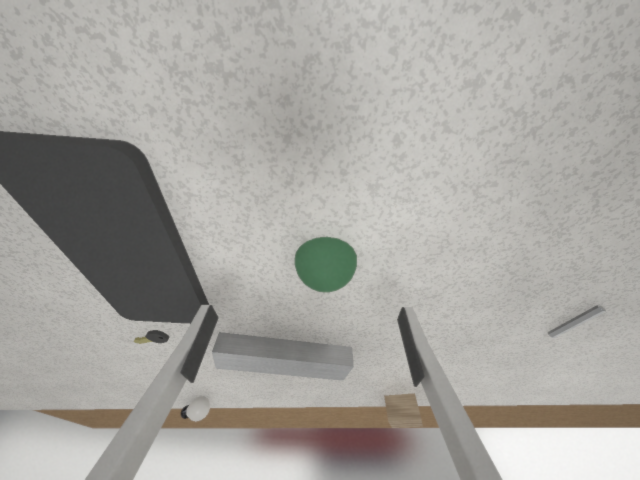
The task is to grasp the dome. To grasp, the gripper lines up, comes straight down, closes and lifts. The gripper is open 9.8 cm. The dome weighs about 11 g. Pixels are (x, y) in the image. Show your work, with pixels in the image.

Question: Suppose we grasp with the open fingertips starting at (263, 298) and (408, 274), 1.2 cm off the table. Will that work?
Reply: Way in: clear.
The fingers overlap it by 0.7 cm from their tips.
They meet a corner or a slope.
That's too steep for friction to hold.
Answer: No
